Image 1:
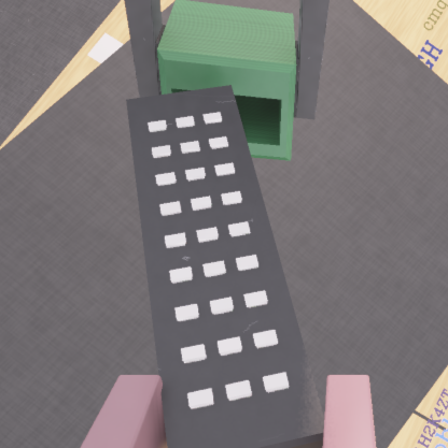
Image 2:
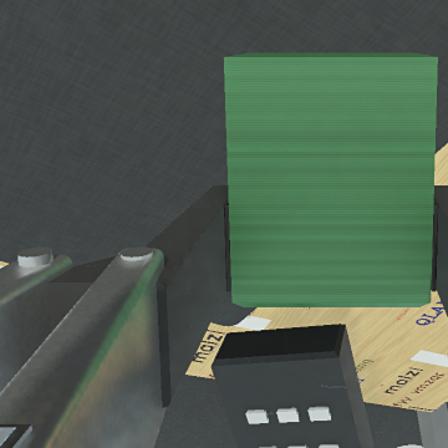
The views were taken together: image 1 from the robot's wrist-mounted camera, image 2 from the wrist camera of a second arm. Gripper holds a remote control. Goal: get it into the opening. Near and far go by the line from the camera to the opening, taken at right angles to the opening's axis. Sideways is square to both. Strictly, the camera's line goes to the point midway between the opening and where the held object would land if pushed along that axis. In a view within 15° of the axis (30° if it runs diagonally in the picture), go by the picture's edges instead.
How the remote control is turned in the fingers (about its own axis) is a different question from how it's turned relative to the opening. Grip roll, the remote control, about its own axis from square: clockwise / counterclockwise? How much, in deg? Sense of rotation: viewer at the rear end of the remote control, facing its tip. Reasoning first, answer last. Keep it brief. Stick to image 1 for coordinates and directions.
Across its tip, its midline runs from (135, 115) to (230, 101)
Square in the fingers, that would run from (135, 115) to (230, 100)
So it's rolled about 1° clockwise
So: clockwise, 1 degree
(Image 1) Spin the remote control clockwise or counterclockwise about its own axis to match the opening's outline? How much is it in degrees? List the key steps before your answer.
Across its tip, its midline runs from (135, 115) to (230, 101)
Matched to the opening, that would run from (133, 108) to (231, 108)
So it's rolled about 9° counterclockwise
So: clockwise, 9 degrees
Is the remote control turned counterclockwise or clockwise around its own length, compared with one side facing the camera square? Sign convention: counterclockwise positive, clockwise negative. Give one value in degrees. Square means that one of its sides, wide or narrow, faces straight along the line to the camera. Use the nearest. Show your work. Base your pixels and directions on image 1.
Across its tip, its midline runs from (135, 115) to (230, 101)
Square to the camera, that would run from (134, 113) to (230, 103)
So it's rolled about 3° counterclockwise
So: 3
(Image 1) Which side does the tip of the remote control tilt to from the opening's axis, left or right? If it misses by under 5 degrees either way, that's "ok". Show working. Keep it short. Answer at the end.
Tip at (183, 108)
50 mm back along its center line: (204, 214)
If it were straight, that would be at (163, 188)
The difference has a component of 44.6 px right
At about 3.96 px/mm, that's 44.6 / 3.96 = 11.3 mm
Its rear end leans asin(11.3 / 50) = 13° that way, so its tip points left
So: left
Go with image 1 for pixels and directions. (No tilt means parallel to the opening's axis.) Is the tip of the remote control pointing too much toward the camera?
Yes
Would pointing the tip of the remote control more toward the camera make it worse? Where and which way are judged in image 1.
Yes
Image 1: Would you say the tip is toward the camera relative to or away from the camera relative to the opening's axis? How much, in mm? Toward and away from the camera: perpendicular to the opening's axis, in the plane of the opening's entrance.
toward, 4.8 mm
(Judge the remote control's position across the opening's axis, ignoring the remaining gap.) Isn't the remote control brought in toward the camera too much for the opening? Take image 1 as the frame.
Yes
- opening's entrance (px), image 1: (227, 118)
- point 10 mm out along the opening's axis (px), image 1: (226, 131)
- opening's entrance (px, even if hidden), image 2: (330, 277)
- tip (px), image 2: (278, 341)
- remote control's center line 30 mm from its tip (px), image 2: (304, 434)
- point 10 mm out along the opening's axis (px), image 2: (331, 313)
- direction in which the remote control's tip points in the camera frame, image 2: [-0.20, -0.93, -0.32]
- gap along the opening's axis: 13.4 mm
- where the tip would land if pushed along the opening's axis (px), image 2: (277, 290)
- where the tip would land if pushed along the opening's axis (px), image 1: (187, 91)
